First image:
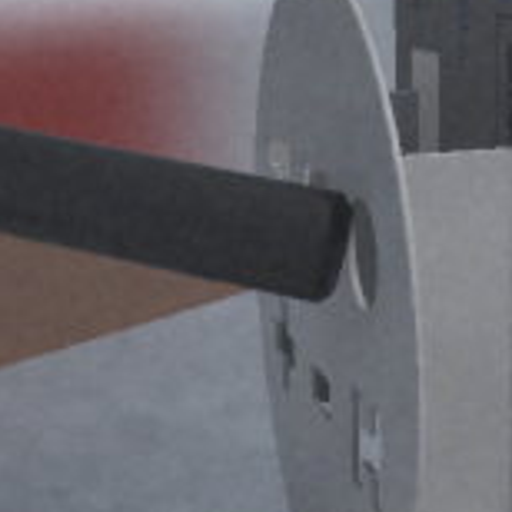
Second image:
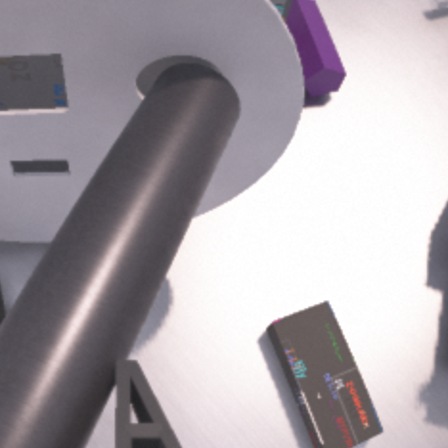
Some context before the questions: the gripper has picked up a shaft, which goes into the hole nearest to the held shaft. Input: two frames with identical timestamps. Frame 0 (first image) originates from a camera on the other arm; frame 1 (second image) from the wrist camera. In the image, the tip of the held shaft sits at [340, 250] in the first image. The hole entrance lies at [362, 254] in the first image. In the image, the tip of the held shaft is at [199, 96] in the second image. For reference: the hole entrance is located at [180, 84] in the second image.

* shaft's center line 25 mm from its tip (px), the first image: [219, 225]
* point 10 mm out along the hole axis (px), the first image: [313, 258]
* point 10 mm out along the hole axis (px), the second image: [182, 114]
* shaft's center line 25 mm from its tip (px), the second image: [164, 158]
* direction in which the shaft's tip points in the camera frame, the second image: [0.40, -0.81, 0.44]
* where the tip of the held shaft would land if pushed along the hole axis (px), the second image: [197, 80]
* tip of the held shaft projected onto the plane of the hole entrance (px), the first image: [367, 248]
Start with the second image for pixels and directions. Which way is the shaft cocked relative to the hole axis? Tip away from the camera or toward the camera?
away
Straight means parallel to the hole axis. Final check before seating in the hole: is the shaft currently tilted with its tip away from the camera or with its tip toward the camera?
It is tilted with its tip 16.1° away from the camera.
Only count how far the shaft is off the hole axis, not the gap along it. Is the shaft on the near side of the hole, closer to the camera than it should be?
Yes
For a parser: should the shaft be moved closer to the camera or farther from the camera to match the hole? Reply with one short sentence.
It should be moved farther from the camera.
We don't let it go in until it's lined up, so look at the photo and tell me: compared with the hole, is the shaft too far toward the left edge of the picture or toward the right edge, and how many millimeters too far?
Toward the right edge, 4.7 mm
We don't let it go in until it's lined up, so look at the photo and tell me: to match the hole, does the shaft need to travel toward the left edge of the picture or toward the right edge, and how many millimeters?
Toward the left edge, 4.7 mm
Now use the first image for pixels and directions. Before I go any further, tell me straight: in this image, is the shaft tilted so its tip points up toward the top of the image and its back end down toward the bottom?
No
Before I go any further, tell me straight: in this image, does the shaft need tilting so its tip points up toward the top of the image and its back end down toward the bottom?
Yes
